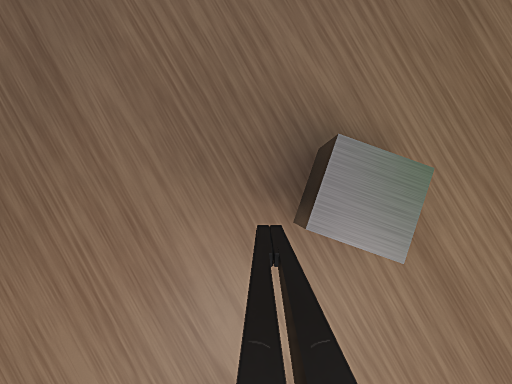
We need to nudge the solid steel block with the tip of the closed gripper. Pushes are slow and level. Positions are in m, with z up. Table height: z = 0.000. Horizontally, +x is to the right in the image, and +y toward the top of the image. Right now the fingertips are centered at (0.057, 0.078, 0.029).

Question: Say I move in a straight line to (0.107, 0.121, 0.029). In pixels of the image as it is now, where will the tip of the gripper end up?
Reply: (353, 155)

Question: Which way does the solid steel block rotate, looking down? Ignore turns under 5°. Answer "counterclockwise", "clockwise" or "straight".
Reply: clockwise
